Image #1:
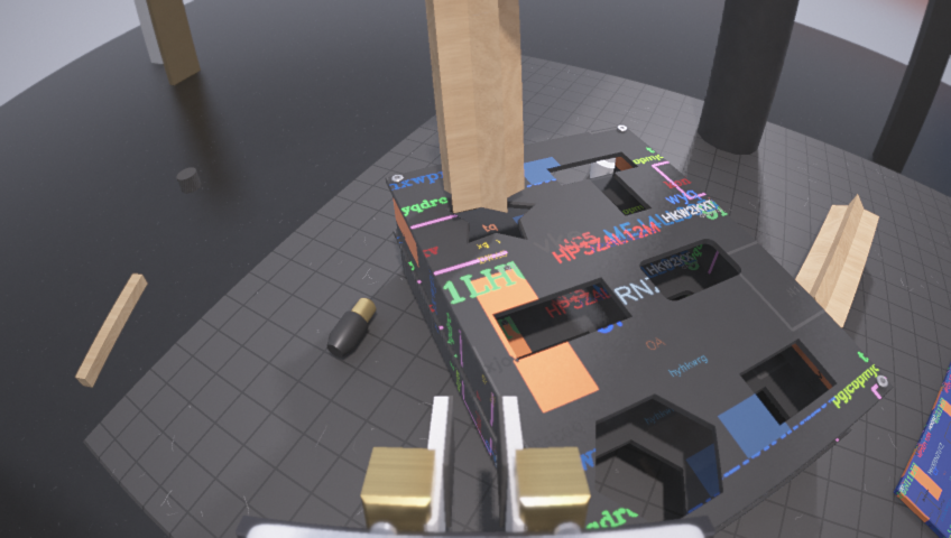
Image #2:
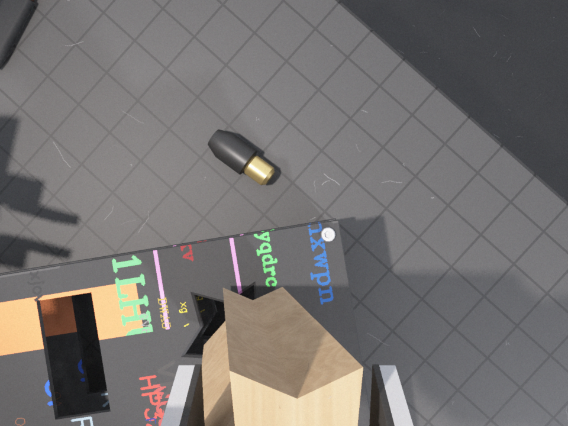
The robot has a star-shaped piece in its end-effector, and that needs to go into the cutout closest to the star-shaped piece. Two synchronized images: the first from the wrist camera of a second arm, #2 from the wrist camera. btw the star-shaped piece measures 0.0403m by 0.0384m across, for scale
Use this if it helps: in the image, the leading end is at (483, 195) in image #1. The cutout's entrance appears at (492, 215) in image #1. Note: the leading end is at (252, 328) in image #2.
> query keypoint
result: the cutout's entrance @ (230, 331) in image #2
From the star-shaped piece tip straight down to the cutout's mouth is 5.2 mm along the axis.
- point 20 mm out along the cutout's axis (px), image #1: (493, 181)
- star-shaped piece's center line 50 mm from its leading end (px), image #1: (476, 97)
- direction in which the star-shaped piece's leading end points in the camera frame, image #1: [0.06, 0.81, 0.59]
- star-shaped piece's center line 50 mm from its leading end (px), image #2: (261, 353)
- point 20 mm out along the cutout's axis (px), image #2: (223, 341)
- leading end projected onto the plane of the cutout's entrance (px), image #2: (253, 326)
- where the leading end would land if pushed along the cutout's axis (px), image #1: (483, 203)

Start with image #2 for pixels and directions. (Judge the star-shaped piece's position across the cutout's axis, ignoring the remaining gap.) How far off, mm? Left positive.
-10.1 mm

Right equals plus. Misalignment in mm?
10.1 mm

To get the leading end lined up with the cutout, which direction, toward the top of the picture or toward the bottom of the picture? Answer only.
down

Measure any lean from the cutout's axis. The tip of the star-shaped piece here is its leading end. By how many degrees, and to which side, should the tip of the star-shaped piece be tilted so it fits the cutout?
9.0° to the right

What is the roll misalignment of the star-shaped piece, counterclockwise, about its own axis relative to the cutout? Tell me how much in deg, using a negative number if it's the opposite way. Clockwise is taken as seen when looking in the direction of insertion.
-9.4

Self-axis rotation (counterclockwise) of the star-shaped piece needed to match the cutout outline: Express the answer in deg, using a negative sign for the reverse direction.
9.4

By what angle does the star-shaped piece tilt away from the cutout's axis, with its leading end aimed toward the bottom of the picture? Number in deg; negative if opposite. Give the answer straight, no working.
1.1

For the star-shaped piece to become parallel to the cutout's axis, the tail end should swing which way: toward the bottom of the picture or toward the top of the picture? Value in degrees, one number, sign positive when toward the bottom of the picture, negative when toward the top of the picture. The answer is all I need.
1.1

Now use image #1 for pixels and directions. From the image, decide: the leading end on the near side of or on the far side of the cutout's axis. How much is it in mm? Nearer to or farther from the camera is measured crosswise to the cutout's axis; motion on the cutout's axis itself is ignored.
far side, 9.2 mm

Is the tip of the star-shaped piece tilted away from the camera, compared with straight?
No

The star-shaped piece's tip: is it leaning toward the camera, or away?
toward
